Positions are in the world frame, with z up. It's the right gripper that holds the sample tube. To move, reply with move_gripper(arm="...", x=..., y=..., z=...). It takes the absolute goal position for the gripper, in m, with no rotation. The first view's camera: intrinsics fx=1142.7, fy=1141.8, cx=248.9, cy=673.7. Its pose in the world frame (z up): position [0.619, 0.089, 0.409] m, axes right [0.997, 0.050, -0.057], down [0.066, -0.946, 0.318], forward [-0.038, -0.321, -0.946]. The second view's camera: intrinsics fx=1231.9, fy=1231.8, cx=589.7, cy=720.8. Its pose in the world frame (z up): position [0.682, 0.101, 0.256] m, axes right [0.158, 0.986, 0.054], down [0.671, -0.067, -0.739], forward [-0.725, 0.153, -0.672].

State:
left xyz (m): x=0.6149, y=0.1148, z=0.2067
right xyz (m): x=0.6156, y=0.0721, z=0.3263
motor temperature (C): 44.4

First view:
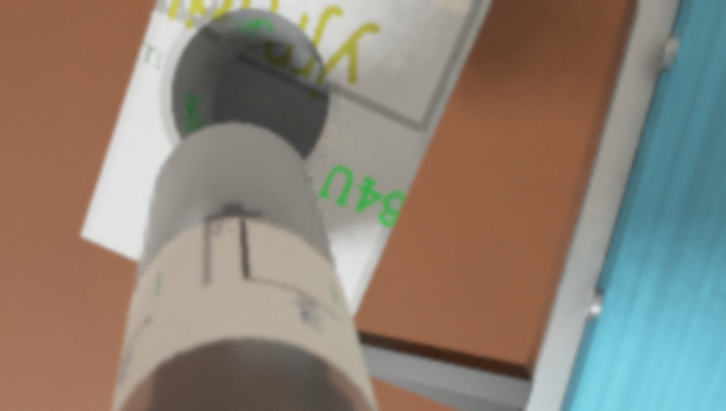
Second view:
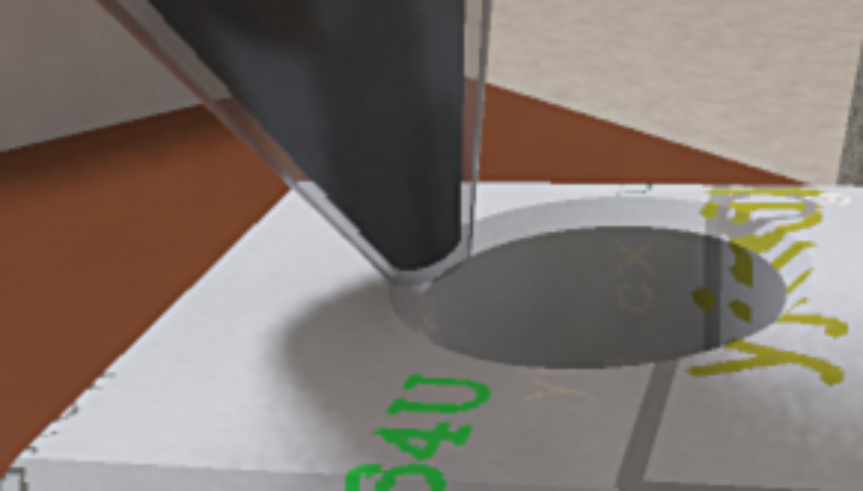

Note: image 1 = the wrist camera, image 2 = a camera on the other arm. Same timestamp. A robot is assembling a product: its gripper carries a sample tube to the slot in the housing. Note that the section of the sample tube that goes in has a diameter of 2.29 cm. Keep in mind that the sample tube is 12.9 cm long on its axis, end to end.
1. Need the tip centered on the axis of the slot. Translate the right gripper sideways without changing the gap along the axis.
move_gripper(arm="right", x=0.6175, y=0.0825, z=0.3275)
